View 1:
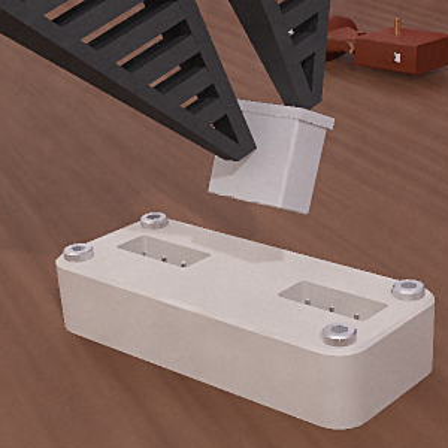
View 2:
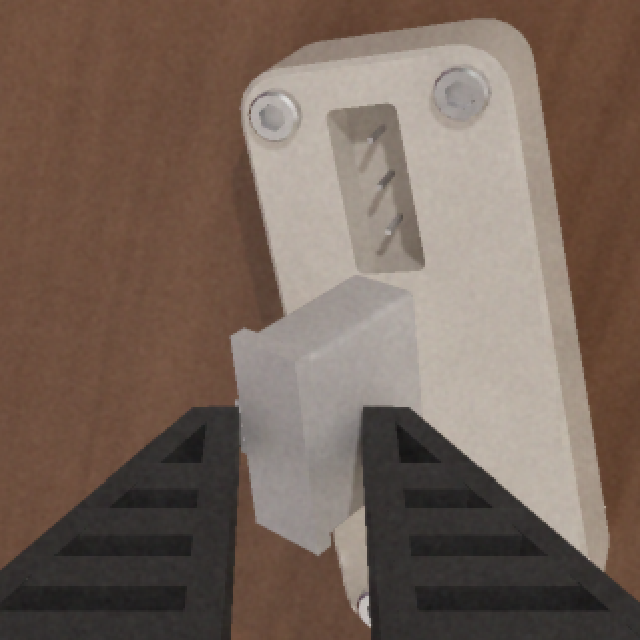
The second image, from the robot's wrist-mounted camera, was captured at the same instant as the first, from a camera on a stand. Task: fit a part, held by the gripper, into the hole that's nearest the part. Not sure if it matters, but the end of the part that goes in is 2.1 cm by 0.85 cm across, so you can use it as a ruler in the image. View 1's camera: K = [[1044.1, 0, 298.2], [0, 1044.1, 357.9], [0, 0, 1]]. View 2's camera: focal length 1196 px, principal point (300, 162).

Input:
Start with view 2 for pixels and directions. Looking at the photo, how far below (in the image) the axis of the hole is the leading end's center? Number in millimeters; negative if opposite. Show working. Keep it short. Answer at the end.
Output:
Leading end at (391, 365), hole at (376, 191)
Gap along the axis ≈ 18.7 mm
Pushed straight in, it lands at (431, 297)
Its miss has a component of 98.5 px toward the bottom of the picture
Scale that way ≈ 7.46 px/mm
Offset = 98.5 / 7.46 = 13.2 mm
So: 13.2

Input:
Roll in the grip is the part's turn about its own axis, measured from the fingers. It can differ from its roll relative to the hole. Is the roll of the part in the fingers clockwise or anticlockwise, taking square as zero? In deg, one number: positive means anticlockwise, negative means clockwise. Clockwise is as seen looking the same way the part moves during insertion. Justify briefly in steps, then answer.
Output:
Across its leading end, its midline runs from (383, 280) to (398, 446)
Square in the fingers, that would run from (394, 285) to (388, 440)
So it's rolled about 8° anticlockwise
So: 8

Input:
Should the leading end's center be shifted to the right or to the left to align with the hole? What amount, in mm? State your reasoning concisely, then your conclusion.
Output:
Leading end at (391, 365), hole at (376, 191)
Gap along the axis ≈ 18.7 mm
Pushed straight in, it lands at (431, 297)
Its miss has a component of 59.0 px to the right
Scale that way ≈ 7.89 px/mm
Offset = 59.0 / 7.89 = 7.5 mm
So: left, 7.5 mm

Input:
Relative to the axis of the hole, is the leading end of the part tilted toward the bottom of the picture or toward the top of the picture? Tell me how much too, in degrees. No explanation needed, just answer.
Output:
up, 6°

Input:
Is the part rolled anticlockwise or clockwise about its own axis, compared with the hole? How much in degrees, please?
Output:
clockwise, 8°

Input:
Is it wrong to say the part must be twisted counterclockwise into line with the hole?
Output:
No

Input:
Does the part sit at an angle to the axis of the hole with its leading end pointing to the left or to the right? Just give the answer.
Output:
right

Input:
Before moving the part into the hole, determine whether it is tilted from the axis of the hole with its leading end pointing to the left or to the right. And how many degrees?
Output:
right, 23°
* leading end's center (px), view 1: (256, 203)
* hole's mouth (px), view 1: (331, 300)
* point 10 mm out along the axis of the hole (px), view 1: (331, 253)
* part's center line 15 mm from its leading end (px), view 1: (273, 126)
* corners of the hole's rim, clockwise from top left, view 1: (274, 295), (302, 280), (390, 304), (363, 321)
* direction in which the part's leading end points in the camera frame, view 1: [-0.22, 0.97, 0.14]
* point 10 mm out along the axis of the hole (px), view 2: (351, 219)
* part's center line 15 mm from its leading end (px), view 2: (299, 429)
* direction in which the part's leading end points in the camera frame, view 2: [0.68, -0.33, 0.66]
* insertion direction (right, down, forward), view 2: [0.34, -0.30, 0.89]
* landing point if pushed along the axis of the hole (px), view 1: (261, 290)

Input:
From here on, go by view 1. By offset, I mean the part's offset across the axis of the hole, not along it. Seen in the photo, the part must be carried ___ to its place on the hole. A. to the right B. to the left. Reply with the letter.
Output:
A
